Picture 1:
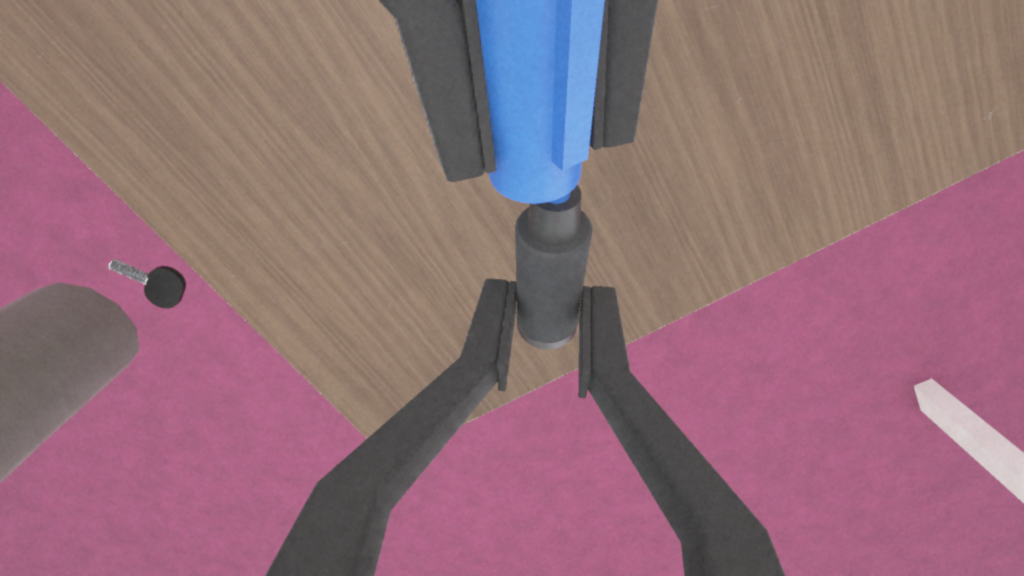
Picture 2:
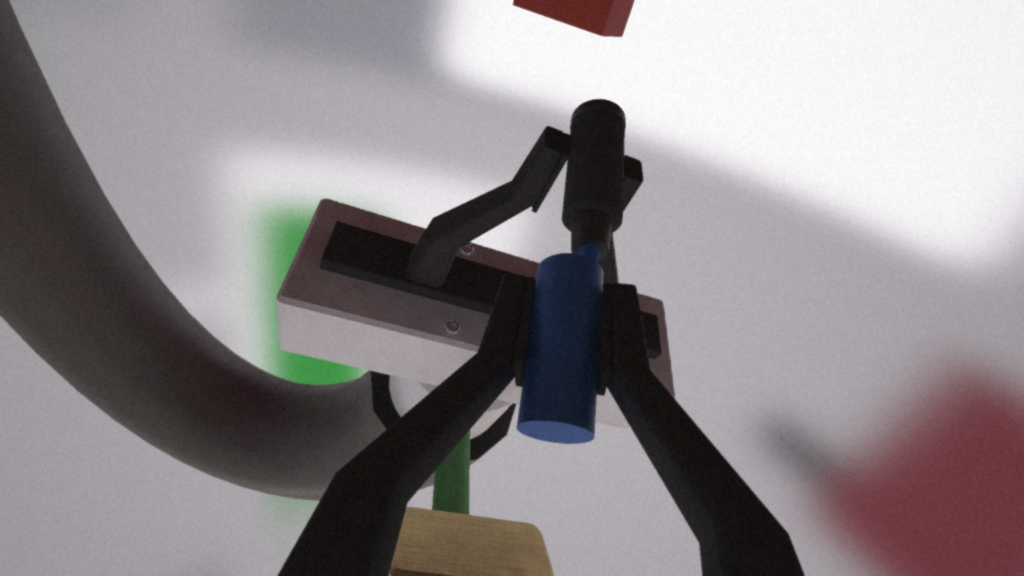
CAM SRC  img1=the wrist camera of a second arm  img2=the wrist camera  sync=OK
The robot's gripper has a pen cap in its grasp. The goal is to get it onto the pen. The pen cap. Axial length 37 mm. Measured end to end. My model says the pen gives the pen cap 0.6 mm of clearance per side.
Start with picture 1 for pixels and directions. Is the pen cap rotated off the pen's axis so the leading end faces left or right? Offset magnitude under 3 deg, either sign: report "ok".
ok

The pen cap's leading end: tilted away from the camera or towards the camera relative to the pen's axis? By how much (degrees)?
1 deg towards

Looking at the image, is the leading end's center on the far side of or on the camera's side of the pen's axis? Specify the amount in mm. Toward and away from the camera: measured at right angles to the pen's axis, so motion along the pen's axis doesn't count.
2 mm to the camera's side

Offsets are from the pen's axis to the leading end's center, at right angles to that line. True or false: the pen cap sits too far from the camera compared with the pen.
False
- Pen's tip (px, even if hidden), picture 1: (557, 168)
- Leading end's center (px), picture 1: (534, 173)
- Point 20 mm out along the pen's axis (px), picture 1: (566, 48)
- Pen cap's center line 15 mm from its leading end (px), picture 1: (534, 86)
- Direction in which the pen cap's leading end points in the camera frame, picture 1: [0.04, 0.60, 0.80]
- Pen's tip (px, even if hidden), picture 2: (588, 270)
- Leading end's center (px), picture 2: (570, 271)
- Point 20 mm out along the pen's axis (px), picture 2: (583, 353)
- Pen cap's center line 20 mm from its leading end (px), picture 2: (562, 352)
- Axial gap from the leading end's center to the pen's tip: 0 mm
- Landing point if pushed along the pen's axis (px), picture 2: (570, 269)
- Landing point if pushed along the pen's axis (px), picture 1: (534, 174)
